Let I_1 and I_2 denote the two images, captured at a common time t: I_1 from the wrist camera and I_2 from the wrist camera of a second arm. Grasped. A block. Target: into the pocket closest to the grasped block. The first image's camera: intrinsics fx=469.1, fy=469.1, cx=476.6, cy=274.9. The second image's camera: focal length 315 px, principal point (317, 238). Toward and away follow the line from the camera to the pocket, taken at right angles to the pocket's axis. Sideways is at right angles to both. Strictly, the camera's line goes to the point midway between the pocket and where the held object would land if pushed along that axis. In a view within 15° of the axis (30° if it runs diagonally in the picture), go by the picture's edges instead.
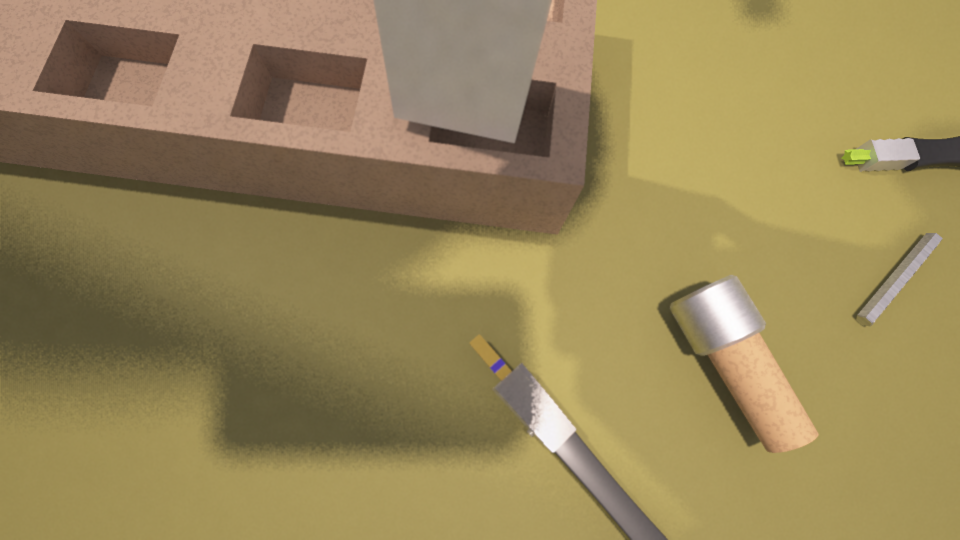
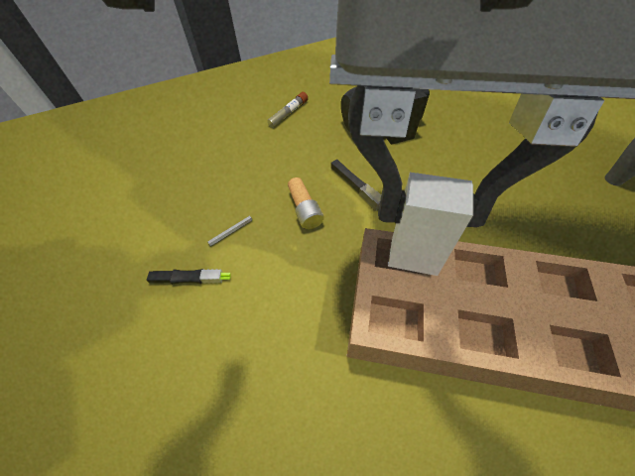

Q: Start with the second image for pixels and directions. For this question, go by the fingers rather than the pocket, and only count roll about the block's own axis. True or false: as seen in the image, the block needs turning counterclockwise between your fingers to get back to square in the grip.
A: True
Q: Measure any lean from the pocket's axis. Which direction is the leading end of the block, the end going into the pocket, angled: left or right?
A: right
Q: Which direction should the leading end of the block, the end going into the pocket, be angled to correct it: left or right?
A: left
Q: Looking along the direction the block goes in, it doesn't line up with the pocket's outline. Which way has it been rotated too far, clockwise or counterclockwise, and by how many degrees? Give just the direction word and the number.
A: clockwise 4
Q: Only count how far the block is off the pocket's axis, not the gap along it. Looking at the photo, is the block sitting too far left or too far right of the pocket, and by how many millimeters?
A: Too far right, 7.8 mm
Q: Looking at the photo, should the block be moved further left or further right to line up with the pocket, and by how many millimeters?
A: Further left, 7.8 mm
